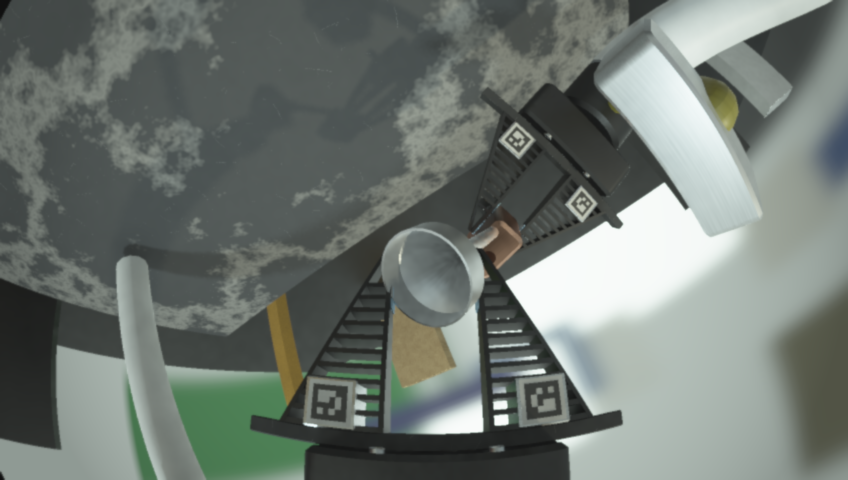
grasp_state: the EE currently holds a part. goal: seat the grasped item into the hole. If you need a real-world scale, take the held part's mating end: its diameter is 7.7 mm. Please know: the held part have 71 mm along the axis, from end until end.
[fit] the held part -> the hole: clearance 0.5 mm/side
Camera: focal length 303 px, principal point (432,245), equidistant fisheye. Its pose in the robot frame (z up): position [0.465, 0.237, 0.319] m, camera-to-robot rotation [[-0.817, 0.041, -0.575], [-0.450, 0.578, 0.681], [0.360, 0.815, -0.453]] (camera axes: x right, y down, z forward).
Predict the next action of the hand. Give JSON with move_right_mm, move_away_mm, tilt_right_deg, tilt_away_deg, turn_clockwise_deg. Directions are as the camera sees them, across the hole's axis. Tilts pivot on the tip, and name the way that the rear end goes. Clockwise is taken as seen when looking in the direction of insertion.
{"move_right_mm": -2.2, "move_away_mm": 16.0, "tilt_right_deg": 19, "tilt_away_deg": 4, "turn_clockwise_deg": 0}
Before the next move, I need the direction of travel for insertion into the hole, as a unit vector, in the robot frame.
[-0.69, 0.33, -0.64]
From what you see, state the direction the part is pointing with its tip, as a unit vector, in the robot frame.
[-0.89, 0.19, -0.41]
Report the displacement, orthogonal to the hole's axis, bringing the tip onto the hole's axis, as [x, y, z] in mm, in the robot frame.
[-1.7, 13.4, 8.9]
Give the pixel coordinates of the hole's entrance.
(488,258)
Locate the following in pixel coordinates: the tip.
(492,232)
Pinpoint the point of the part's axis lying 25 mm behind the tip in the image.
(475,244)
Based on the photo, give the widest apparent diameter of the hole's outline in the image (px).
15
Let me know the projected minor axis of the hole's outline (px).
14
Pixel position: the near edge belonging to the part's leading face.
(493,226)
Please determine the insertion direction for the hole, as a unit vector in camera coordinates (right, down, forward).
[0.19, -0.35, 0.92]
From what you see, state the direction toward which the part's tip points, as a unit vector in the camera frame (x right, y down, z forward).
[0.50, -0.26, 0.83]
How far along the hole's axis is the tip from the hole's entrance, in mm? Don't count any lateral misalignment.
2.1 mm
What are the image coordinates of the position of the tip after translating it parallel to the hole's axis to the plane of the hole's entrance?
(492,230)
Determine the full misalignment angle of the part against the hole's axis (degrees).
19
